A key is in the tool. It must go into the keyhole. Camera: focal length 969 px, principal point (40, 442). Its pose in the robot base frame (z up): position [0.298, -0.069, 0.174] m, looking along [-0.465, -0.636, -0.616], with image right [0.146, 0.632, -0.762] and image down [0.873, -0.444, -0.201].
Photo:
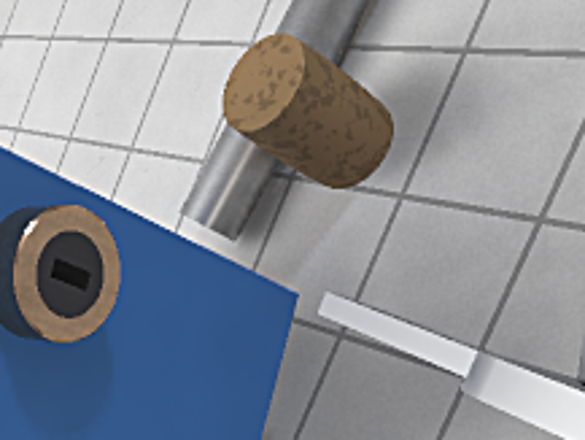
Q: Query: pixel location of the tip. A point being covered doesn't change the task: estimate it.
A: (328, 303)
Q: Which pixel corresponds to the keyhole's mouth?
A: (70, 274)
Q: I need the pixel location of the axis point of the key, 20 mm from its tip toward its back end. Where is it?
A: (445, 350)
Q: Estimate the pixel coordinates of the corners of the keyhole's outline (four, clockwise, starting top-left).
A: (55, 257), (90, 272), (85, 291), (50, 276)
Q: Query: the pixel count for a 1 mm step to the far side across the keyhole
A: 5.2
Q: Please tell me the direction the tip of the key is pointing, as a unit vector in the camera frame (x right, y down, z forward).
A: [-0.36, -0.37, 0.86]
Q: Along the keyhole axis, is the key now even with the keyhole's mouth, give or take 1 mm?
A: No
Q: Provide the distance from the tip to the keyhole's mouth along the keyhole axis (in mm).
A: 41.3
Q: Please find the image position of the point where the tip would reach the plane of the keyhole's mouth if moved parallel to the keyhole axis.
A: (108, 292)
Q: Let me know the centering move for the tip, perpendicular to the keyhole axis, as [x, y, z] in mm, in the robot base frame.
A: [-0.2, 0.2, 8.0]
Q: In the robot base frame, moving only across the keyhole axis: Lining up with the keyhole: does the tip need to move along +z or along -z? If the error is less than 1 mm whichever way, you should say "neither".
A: +z
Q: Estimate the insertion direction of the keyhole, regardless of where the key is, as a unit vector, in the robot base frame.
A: [-0.59, -0.81, 0.00]
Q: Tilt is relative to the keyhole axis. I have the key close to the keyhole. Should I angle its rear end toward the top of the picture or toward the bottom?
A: Top
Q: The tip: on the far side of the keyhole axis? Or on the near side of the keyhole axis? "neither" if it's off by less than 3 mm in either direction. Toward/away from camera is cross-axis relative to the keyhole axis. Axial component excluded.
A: Far side
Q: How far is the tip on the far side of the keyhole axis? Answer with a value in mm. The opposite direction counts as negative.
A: 7.6
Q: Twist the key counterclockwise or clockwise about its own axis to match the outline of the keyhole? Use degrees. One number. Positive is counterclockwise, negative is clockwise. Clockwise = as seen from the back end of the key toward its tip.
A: -5.5
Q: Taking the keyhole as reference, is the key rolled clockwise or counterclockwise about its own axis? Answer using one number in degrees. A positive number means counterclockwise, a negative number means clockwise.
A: 5.5
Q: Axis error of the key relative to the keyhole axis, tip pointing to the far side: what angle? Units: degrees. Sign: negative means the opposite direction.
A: 14.8
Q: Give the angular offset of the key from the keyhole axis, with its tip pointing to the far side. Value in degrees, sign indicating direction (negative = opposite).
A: 14.8
